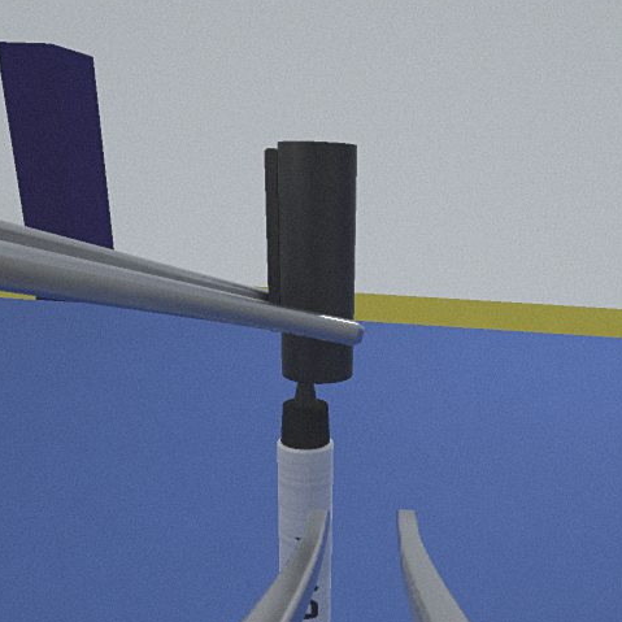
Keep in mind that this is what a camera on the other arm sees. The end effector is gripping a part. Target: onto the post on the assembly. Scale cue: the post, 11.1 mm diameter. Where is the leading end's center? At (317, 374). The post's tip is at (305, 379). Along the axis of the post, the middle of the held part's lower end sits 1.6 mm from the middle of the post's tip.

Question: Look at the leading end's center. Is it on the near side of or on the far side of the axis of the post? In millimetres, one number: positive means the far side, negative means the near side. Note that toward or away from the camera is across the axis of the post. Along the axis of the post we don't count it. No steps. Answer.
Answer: -1
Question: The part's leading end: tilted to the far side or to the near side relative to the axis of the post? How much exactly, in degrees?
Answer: near side, 2 degrees
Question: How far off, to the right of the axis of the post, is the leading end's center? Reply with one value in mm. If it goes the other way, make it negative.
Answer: +3
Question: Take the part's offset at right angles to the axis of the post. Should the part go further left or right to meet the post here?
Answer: left
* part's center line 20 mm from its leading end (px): (317, 279)
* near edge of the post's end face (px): (305, 381)
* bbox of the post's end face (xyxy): [297, 377, 313, 381]
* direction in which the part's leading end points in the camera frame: [-0.03, 0.93, 0.36]
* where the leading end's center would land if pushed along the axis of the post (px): (317, 381)
